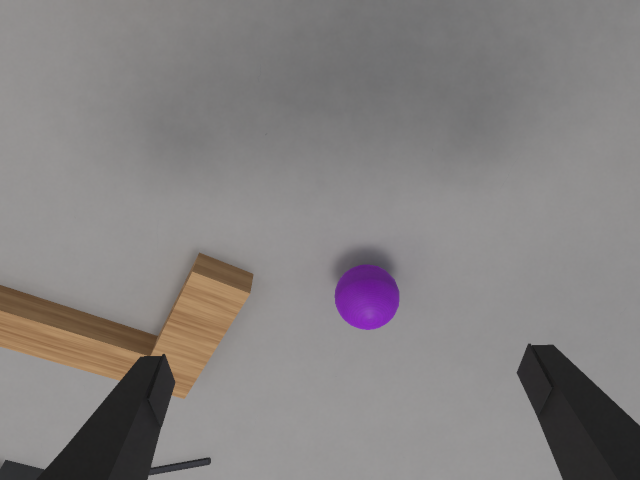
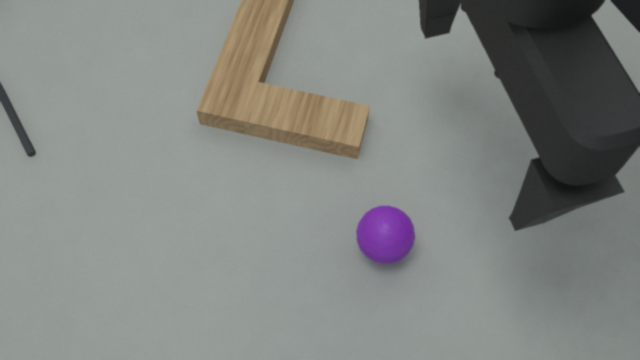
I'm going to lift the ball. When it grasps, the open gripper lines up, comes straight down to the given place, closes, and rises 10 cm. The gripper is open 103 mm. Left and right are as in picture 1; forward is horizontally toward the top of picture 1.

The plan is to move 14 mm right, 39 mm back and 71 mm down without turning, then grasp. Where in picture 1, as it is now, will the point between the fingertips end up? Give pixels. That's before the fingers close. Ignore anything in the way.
[363, 293]

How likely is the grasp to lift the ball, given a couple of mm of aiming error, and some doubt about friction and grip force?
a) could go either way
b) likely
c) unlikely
b

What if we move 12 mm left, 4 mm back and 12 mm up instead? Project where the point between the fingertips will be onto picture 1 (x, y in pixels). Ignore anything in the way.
[303, 411]
